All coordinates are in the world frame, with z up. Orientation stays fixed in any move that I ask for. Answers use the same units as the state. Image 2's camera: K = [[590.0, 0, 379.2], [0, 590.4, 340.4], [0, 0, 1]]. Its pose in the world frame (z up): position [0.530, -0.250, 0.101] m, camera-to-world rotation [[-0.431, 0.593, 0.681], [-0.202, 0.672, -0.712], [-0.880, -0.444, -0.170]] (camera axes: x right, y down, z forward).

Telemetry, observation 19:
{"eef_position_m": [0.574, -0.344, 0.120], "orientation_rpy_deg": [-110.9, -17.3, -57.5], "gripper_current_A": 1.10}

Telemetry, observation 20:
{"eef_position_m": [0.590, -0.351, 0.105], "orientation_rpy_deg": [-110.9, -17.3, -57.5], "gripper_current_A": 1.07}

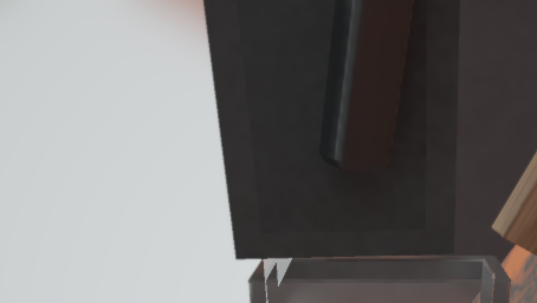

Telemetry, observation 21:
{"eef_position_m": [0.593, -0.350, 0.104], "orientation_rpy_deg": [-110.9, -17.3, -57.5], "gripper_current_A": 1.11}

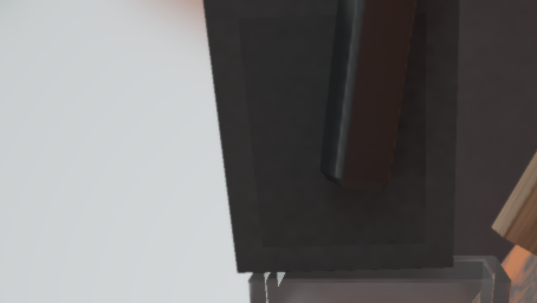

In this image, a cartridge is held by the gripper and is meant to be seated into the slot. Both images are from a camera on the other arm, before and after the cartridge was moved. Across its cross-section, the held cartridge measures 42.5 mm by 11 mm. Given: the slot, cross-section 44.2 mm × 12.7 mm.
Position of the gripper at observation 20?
[0.590, -0.351, 0.105]
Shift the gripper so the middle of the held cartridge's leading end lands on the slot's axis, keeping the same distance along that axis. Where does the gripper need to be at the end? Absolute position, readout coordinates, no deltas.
[0.590, -0.350, 0.098]
